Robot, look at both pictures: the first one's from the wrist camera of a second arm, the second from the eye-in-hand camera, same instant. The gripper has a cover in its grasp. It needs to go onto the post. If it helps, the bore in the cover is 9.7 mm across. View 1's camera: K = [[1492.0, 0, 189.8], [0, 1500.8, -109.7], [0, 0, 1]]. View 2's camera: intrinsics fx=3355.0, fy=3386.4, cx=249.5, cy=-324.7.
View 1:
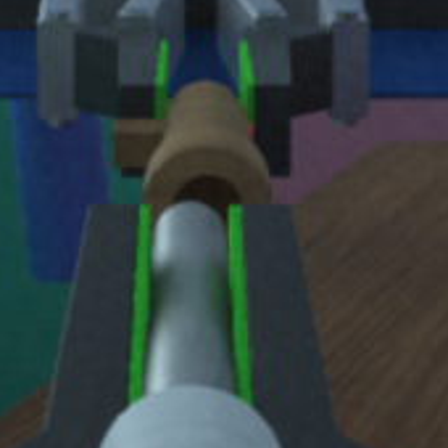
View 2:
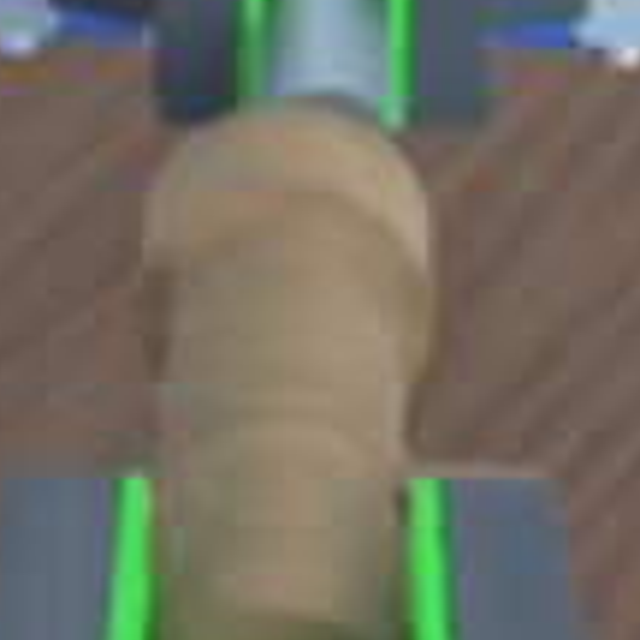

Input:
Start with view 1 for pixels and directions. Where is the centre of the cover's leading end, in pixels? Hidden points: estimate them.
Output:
(207, 209)
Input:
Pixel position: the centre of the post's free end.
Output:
(190, 237)
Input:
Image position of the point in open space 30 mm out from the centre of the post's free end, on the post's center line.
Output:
(190, 170)
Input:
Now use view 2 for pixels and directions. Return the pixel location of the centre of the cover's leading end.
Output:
(286, 232)
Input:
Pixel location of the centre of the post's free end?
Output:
(323, 151)
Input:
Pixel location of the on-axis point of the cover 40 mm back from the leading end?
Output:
(278, 607)
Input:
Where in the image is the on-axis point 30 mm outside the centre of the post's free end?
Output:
(325, 391)
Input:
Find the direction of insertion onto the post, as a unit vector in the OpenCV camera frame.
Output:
[0.02, -0.33, 0.95]
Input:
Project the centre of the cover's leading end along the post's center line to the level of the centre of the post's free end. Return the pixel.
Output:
(287, 150)
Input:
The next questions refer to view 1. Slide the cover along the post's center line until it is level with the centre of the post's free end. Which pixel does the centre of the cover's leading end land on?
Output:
(209, 236)
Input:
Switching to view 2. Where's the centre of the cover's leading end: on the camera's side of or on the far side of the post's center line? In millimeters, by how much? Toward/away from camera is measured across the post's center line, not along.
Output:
0 mm
